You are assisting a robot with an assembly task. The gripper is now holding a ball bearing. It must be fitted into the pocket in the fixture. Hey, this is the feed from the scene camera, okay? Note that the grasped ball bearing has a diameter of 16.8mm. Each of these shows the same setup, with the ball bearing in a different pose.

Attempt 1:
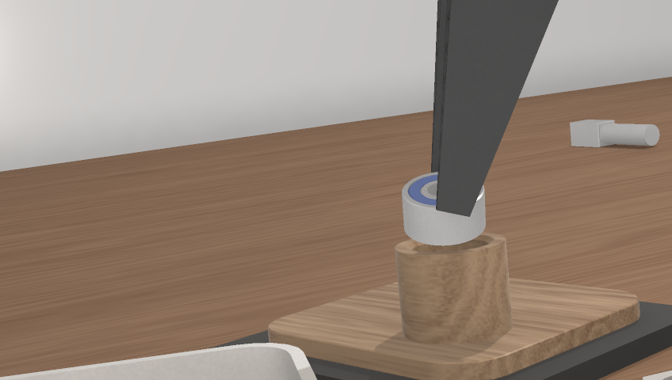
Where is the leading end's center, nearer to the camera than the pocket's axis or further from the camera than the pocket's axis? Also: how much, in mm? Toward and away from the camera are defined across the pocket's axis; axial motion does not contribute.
Nearer, 10 mm

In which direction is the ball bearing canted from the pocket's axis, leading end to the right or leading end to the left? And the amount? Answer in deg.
Left, 2°
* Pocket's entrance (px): (449, 242)
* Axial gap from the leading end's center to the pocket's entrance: 6 mm

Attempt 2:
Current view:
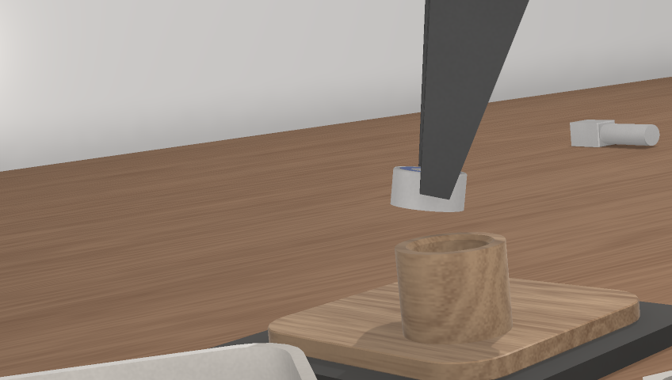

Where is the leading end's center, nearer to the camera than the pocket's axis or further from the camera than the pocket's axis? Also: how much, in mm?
Further, 17 mm

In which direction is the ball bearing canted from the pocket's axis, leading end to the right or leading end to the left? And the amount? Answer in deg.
Left, 10°
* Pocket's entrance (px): (449, 242)
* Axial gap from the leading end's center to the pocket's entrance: 6 mm

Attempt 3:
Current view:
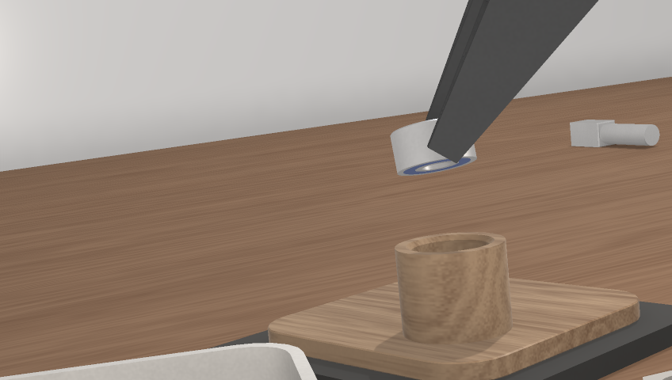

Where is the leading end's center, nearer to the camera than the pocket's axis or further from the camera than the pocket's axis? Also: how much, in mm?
Nearer, 6 mm

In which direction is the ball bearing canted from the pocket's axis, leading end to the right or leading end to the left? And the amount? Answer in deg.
Right, 6°
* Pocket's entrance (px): (449, 242)
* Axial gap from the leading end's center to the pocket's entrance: 18 mm

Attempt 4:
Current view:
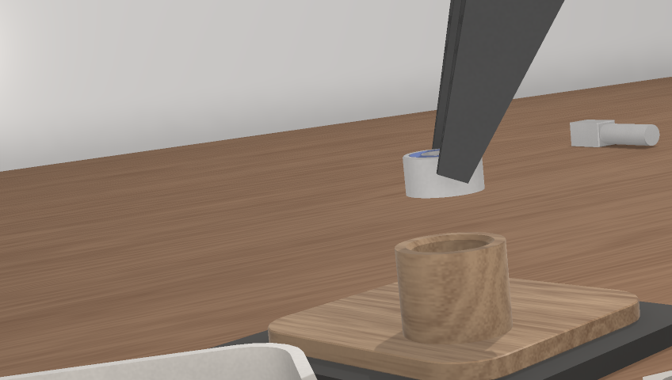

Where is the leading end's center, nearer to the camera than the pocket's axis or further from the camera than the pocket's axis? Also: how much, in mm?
0 mm

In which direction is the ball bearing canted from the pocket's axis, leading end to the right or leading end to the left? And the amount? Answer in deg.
0°
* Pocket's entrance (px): (449, 242)
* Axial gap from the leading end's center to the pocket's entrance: 11 mm

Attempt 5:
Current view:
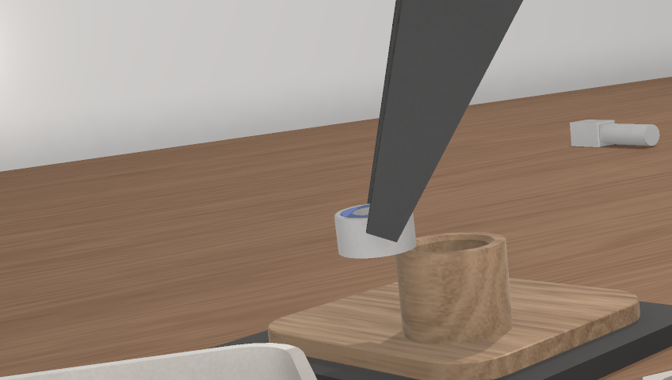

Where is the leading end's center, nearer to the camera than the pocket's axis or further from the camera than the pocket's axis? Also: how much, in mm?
Nearer, 1 mm

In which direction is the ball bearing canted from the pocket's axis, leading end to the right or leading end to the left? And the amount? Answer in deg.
Right, 1°
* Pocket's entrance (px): (449, 242)
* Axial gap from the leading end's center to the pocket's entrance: 1 mm
